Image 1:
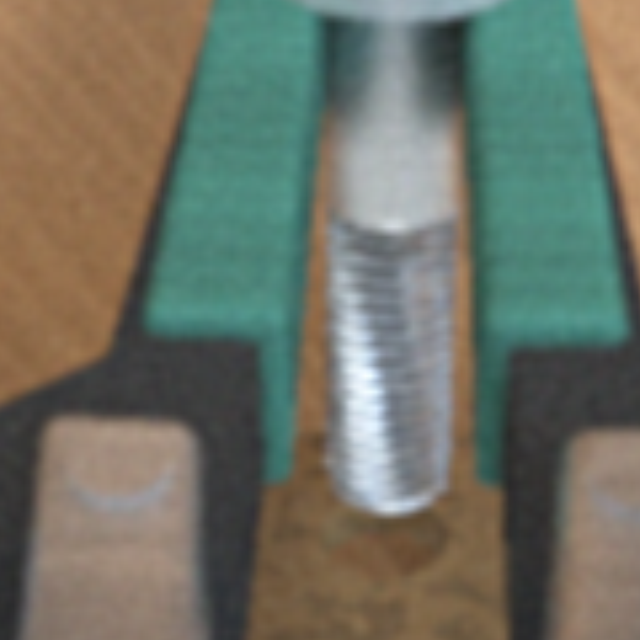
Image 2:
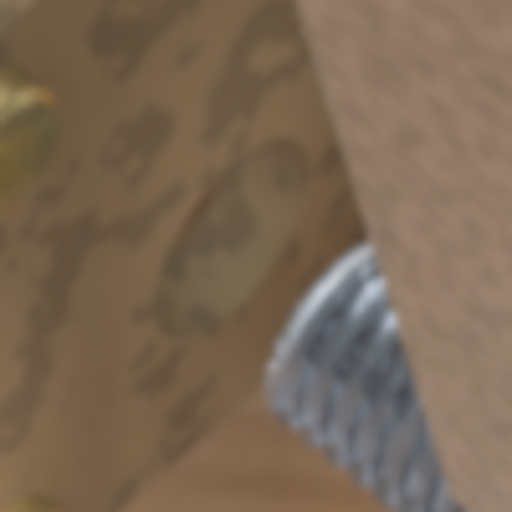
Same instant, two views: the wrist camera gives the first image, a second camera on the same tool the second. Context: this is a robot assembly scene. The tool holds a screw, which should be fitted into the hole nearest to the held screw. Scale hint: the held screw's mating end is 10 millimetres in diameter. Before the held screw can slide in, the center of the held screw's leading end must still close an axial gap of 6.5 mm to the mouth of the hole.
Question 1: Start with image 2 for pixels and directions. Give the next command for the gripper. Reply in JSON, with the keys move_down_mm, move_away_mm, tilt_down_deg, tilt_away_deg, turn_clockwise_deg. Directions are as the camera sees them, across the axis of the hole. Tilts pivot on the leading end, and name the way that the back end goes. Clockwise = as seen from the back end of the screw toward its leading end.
{"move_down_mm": -0.2, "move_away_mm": 0.2, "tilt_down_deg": 0, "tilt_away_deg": 0, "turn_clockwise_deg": 0}
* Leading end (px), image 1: [387, 475]
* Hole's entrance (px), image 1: [383, 535]
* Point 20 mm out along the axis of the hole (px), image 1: [386, 340]
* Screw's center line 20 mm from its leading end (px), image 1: [391, 269]
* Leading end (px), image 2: [330, 326]
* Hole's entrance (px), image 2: [231, 240]
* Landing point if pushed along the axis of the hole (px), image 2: [227, 243]
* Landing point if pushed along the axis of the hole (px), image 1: [386, 535]
